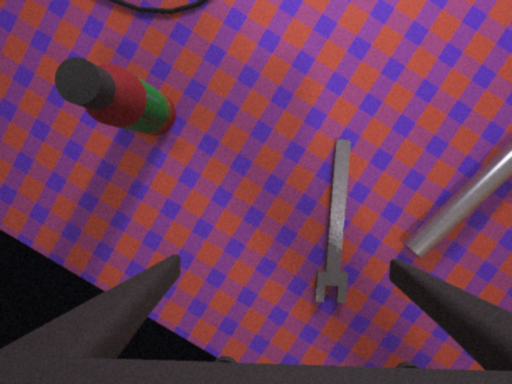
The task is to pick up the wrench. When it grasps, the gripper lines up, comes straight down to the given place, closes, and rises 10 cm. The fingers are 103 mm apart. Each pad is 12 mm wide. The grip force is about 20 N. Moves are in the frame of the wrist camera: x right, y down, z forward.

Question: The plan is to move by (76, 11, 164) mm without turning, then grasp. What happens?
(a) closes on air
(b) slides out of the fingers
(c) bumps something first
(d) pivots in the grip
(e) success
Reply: e
